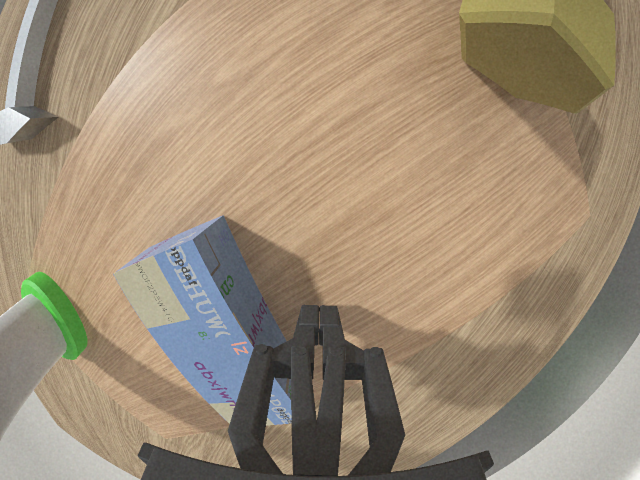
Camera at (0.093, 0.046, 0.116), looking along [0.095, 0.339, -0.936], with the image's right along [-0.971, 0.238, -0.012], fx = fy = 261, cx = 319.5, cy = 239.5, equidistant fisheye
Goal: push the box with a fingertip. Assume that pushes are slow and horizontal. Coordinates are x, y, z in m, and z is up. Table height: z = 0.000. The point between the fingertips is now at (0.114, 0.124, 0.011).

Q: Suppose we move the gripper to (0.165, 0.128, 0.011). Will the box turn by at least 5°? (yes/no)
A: no
